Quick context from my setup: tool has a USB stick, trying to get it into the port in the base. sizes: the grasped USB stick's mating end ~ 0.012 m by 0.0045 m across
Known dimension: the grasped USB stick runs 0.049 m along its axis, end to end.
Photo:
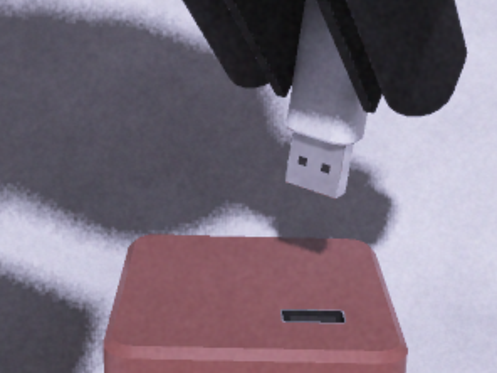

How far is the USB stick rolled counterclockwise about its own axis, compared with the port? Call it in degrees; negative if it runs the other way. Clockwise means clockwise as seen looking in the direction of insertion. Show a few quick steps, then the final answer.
Across its tip, its midline runs from (289, 179) to (340, 196)
Matched to the port, that would run from (285, 184) to (343, 191)
So it's rolled about 32° clockwise
Answer: -32
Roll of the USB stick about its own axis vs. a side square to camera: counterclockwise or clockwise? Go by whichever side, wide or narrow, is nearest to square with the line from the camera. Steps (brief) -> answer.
Across its tip, its midline runs from (289, 179) to (340, 196)
Square to the camera, that would run from (285, 183) to (343, 193)
So it's rolled about 24° clockwise
Answer: Clockwise
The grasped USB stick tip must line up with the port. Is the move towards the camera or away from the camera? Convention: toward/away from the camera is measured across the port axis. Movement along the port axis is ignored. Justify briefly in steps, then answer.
Tip at (314, 188), port at (313, 316)
Gap along the axis ≈ 25.4 mm
Pushed straight in, it lands at (308, 299)
Its miss has a component of 16.9 px away from the camera
Scale that way ≈ 2.16 px/mm
Offset = 16.9 / 2.16 = 7.8 mm
Answer: Towards
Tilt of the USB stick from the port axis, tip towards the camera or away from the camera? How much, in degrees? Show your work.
If it were straight, the USB stick would be seen about 70° from end-on
It's seen about 70° from end-on
Its tail end leans 70 - 70 = 0°
Answer: 0 degrees
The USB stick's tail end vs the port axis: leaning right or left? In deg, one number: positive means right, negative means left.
6
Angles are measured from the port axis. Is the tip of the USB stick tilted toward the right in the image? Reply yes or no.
no
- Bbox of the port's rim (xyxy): [281, 309, 344, 322]
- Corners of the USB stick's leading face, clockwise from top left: (284, 182), (294, 177), (345, 194), (335, 199)
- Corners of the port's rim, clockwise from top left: (281, 309), (342, 311), (344, 322), (283, 321)
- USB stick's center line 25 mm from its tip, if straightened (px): (321, 69)
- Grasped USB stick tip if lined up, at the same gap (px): (319, 201)
